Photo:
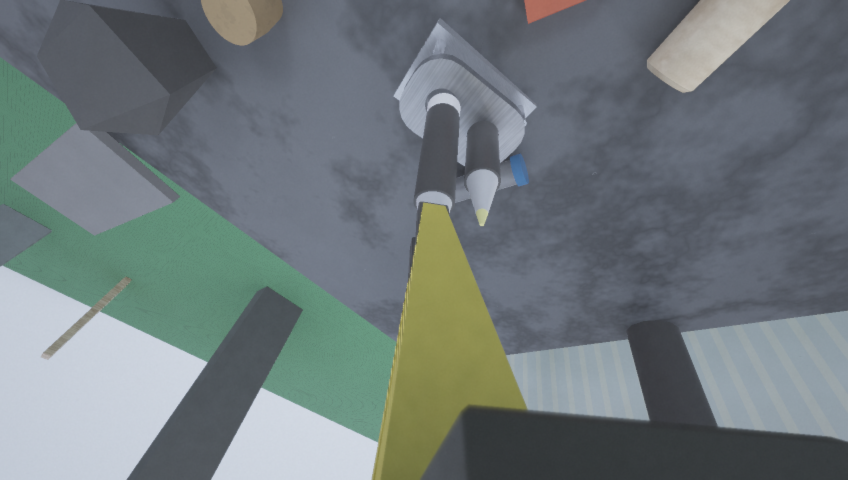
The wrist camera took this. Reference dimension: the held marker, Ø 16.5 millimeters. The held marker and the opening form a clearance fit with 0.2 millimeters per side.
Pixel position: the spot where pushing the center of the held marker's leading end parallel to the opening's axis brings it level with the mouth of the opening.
[444, 106]

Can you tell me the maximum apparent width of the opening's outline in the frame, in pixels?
33 px

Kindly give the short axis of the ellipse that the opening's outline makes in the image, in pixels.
32 px

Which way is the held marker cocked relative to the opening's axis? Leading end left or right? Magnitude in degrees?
left, 2.7°

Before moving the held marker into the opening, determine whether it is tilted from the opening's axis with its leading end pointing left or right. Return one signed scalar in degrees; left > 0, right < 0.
2.7

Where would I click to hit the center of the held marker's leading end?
[444, 107]

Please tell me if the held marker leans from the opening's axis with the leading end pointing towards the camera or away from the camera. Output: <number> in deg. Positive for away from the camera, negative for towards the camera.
-7.9

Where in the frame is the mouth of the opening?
[441, 105]

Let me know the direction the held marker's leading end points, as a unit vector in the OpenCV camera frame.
[0.10, -0.84, 0.54]
